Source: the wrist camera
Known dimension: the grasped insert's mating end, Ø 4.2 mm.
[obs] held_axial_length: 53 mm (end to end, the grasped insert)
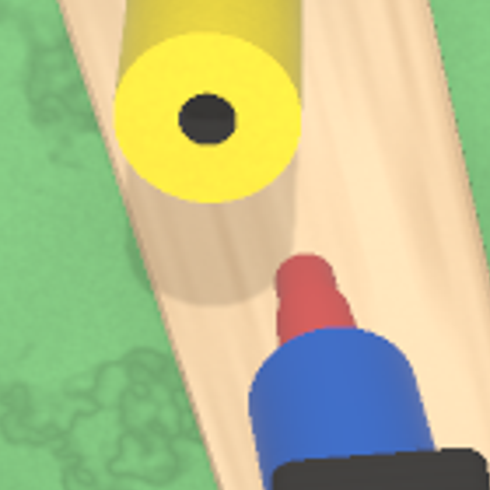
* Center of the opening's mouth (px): [207, 119]
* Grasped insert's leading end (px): [304, 278]
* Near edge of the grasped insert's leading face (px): [305, 251]
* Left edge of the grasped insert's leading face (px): [274, 279]
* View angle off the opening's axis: 28°
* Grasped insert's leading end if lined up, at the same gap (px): [196, 300]
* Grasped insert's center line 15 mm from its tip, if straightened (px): [303, 404]
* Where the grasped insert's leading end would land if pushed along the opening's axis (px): [304, 99]
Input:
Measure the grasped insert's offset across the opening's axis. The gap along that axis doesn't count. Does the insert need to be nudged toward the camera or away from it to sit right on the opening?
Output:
Away from it
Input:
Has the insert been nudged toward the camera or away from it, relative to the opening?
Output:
Toward it
